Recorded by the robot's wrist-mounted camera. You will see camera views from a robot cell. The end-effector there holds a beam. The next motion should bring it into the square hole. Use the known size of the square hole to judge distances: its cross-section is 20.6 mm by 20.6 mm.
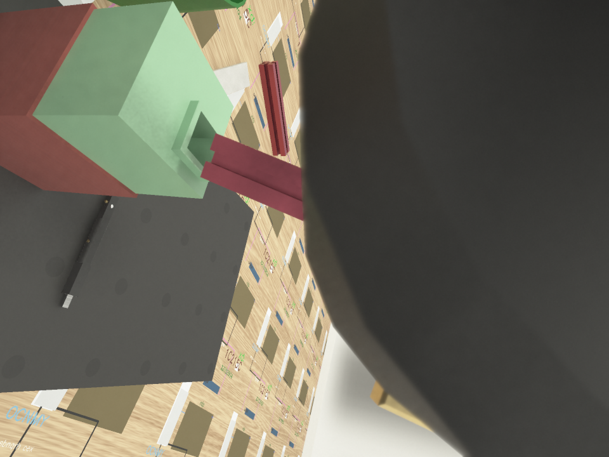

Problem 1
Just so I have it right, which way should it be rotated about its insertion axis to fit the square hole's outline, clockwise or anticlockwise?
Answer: Clockwise
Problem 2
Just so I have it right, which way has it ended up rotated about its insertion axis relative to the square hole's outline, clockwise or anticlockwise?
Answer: Anticlockwise
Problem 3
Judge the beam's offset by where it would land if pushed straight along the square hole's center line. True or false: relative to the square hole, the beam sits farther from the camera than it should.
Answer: False
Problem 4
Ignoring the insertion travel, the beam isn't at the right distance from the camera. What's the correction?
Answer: Move it farther from the camera.
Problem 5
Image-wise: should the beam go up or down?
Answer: Up
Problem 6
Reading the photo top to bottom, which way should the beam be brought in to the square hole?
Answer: Toward the top
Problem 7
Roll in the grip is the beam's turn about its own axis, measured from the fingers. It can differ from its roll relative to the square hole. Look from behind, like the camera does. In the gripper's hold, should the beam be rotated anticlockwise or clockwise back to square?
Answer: It should be rotated clockwise by 22.7 degrees.
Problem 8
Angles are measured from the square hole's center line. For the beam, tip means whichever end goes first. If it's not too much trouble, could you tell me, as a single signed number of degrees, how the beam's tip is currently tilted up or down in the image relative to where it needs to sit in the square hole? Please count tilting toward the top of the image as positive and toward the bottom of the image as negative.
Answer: +19.4°
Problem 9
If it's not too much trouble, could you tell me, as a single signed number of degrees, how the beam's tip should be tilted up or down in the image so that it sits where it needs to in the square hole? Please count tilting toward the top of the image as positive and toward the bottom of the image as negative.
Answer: -19.4°
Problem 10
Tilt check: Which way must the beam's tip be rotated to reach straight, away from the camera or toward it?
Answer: The tip must be rotated 6.2° away from the camera.
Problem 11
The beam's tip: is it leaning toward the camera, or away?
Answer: toward
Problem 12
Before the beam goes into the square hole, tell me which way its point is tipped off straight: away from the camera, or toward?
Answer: Toward
